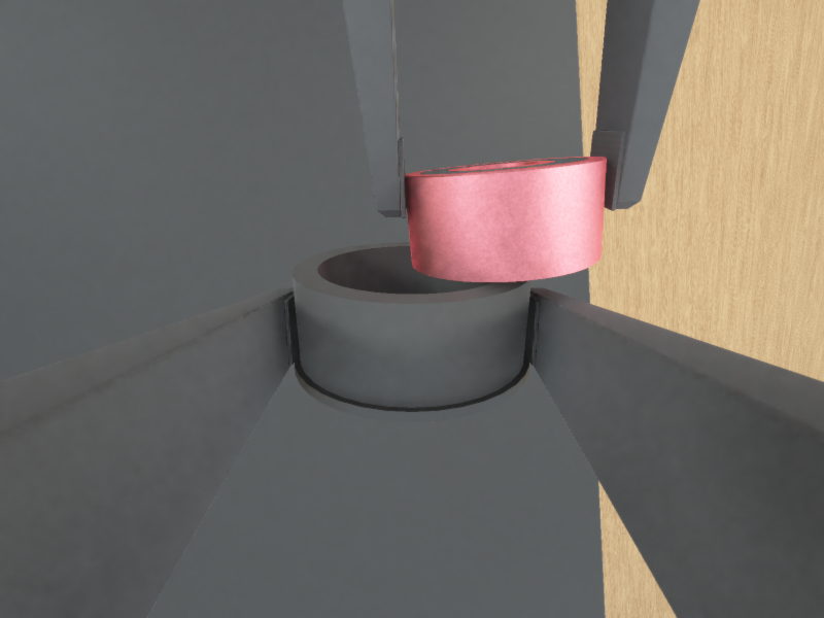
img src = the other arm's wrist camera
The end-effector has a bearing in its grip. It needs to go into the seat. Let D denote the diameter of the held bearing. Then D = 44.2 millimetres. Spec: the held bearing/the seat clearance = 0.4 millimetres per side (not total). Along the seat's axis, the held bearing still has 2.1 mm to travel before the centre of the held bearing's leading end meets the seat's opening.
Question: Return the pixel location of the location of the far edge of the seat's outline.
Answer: (420, 246)
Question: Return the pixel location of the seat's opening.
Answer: (412, 265)
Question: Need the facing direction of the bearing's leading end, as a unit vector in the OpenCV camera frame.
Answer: [0.09, 0.94, 0.33]
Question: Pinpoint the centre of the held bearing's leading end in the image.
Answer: (502, 255)
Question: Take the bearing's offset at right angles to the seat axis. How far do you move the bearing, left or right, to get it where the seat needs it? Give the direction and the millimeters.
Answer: 21.8 mm left
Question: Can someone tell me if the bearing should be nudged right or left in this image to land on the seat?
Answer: It should be nudged left.
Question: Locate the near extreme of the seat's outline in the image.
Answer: (399, 293)
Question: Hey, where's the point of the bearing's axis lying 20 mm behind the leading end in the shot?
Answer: (500, 169)
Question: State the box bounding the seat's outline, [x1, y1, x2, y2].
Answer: [317, 246, 506, 293]
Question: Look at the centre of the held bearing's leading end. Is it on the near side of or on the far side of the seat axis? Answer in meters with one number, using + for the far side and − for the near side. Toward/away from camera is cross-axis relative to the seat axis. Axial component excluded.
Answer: +0.0032
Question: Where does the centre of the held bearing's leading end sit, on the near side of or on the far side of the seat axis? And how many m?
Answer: far side, 0.0032 m
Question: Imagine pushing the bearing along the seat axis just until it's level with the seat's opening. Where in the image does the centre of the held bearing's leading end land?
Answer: (501, 264)
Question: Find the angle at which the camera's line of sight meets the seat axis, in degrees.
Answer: 75.7°
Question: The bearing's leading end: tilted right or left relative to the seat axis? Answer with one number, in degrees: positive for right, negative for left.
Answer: +5.3
